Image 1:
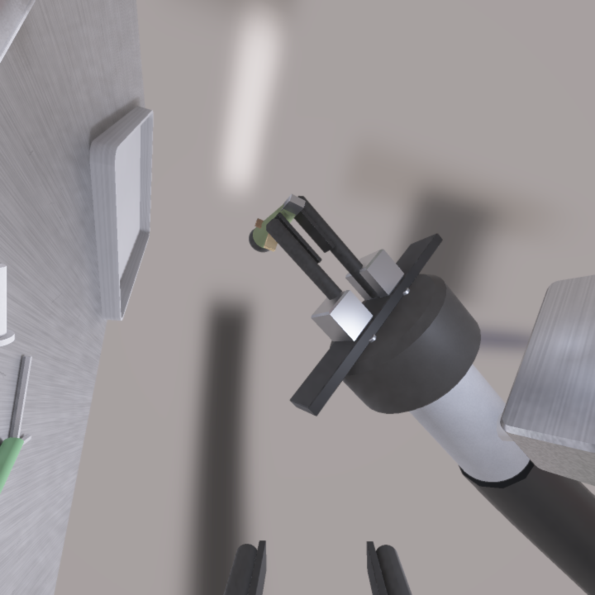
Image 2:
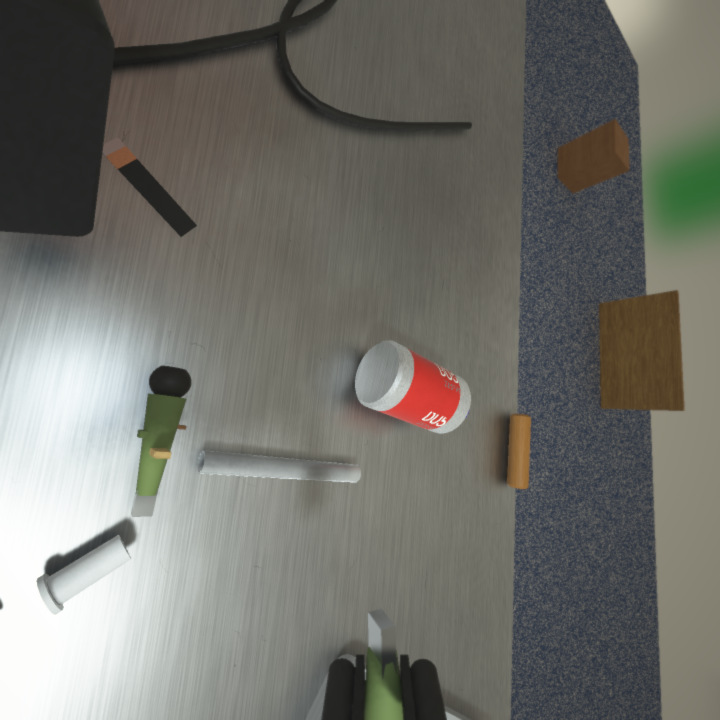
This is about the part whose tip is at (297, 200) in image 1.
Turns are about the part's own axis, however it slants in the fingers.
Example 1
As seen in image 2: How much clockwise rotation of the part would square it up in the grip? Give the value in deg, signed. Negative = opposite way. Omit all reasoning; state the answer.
26.3

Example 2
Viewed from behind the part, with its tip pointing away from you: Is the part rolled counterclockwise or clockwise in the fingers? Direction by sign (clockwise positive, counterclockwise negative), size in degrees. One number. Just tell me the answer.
26.3

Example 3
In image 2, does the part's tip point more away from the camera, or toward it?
Toward
